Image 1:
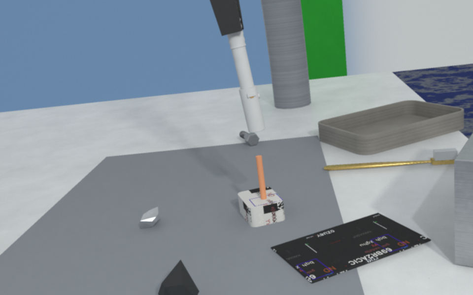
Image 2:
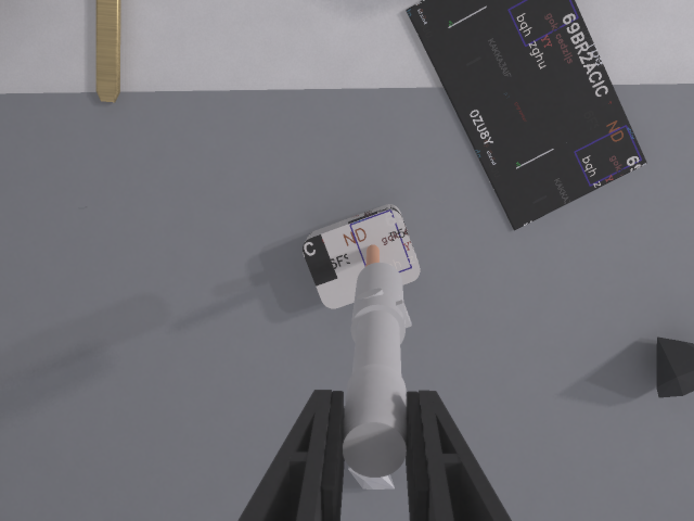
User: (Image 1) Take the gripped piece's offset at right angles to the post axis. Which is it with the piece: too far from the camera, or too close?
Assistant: Too close to the camera, 2.3 mm.
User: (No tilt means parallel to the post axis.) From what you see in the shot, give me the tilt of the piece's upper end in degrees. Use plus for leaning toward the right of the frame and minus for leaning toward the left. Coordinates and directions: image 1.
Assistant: -6°
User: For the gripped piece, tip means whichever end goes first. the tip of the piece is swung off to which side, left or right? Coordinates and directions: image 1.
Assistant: right
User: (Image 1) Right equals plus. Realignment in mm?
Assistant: -1.3 mm
